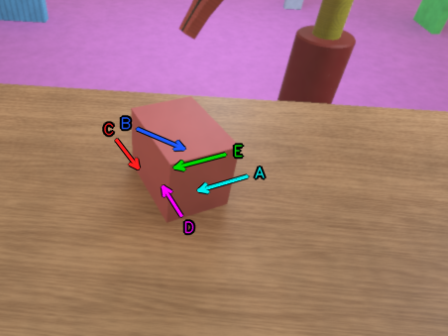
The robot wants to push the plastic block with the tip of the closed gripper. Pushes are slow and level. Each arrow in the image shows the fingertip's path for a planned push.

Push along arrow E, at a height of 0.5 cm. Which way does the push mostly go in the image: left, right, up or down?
left

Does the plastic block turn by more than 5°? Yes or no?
Yes
